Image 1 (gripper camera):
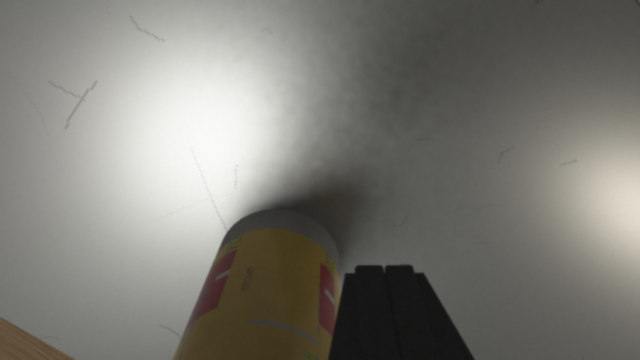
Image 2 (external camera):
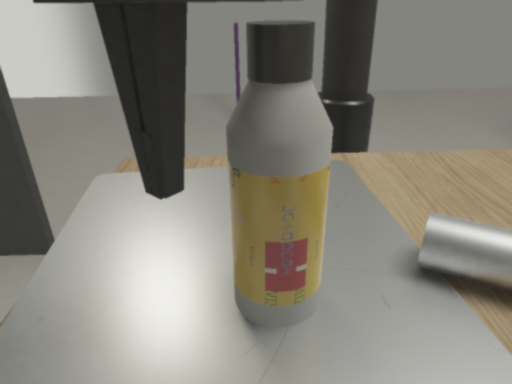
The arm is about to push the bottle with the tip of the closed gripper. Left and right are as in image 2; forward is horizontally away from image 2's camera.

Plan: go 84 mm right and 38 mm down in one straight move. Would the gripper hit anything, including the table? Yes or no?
Yes
